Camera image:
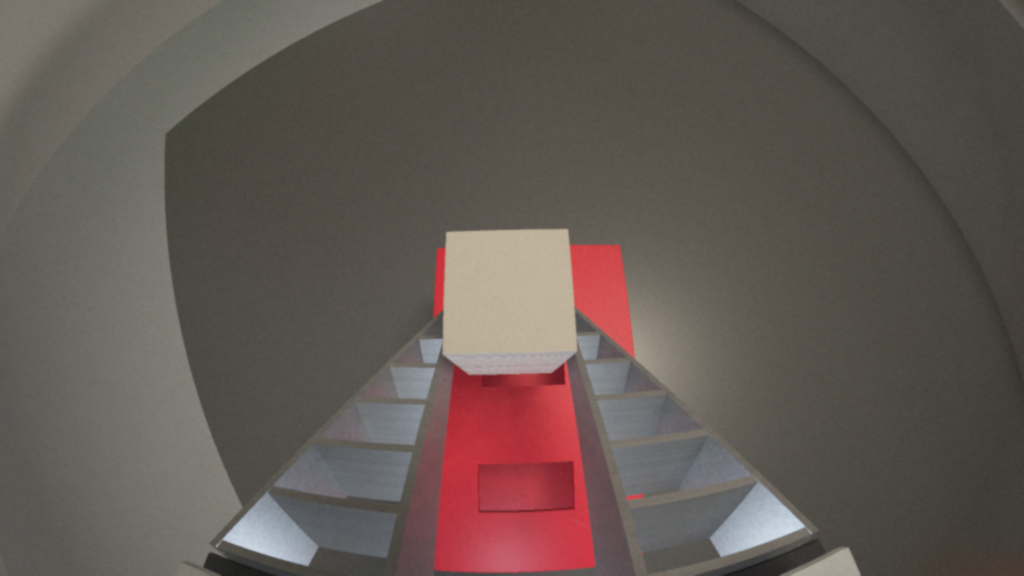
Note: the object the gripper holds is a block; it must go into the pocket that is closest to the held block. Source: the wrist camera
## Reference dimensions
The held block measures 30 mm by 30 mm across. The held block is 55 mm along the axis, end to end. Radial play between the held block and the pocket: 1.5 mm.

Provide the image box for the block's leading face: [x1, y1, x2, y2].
[469, 294, 551, 374]

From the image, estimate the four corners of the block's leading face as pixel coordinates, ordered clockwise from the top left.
[469, 295], [547, 294], [551, 372], [469, 374]

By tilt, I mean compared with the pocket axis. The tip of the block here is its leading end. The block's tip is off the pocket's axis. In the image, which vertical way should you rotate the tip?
Down

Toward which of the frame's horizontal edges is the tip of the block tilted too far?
Toward the top edge

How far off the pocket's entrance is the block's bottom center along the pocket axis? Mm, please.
Hard to tell when looking along the axis: about 6 to 22 mm. A look from the side would help.

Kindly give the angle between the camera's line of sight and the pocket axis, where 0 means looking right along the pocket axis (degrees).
12.9

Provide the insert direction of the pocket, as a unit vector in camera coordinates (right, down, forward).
[0.01, 0.35, 0.93]

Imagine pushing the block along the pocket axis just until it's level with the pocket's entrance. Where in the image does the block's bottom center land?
[509, 341]

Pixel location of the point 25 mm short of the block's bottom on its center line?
[509, 318]

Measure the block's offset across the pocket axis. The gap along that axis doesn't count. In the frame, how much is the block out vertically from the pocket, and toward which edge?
1.6 mm, toward the top edge

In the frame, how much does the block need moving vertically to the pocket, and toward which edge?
1.6 mm, toward the bottom edge

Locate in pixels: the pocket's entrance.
[522, 345]

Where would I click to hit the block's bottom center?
[509, 333]
